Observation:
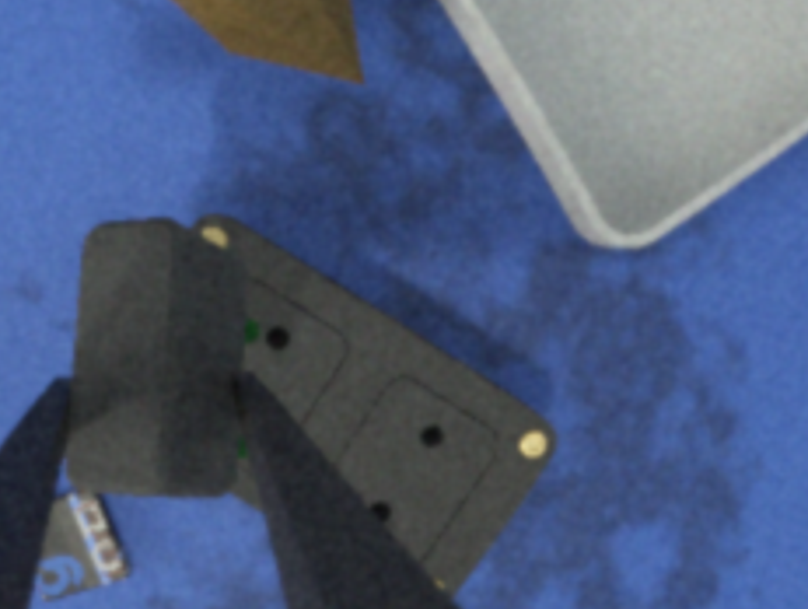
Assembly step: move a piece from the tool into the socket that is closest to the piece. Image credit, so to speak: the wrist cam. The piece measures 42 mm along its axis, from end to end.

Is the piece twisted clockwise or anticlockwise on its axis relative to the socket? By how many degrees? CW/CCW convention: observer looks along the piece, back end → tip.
anticlockwise, 33 degrees
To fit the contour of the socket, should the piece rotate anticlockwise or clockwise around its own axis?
clockwise
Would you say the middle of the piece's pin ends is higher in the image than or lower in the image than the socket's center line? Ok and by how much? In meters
higher, 0.0037 m
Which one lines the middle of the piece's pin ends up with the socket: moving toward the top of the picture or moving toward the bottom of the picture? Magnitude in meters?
down, 0.0037 m
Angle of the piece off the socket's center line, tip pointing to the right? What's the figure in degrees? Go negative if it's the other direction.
20
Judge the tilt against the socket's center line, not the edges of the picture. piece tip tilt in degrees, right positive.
20
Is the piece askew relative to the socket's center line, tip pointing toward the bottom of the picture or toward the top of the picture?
down
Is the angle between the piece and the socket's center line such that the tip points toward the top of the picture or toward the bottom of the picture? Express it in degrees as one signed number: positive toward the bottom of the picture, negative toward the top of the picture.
14
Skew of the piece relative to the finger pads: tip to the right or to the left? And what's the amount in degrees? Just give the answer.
right, 28 degrees
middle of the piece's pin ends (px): (246, 388)
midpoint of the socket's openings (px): (252, 377)
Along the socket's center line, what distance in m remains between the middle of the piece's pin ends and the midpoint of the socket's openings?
Hard to tell when looking along the axis: probably 0.0260 to 0.0470 m. A look from the side would settle it.
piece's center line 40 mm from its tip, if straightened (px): (227, 436)
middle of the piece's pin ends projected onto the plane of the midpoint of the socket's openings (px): (257, 359)
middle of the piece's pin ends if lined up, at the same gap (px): (240, 410)
